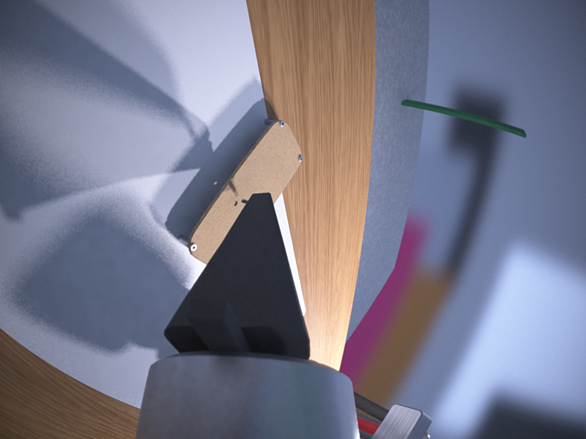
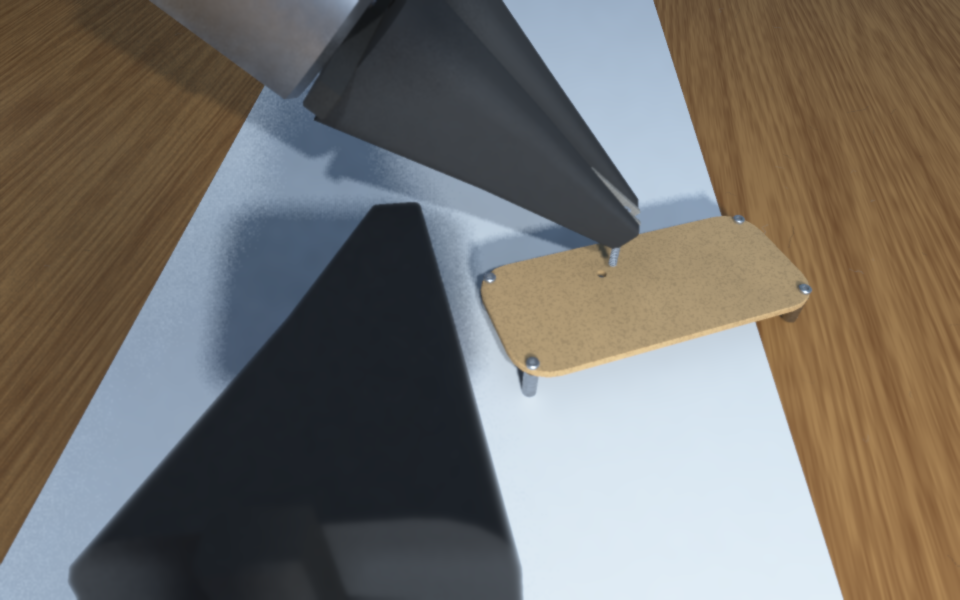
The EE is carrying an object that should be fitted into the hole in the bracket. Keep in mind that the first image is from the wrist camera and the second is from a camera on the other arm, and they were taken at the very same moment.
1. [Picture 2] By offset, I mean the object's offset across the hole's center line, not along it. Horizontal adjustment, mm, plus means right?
-3.0 mm
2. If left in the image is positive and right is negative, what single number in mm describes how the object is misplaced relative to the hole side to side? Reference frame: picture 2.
-3.0 mm
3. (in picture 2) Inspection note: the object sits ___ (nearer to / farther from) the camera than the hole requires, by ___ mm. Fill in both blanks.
Farther from, 1.8 mm
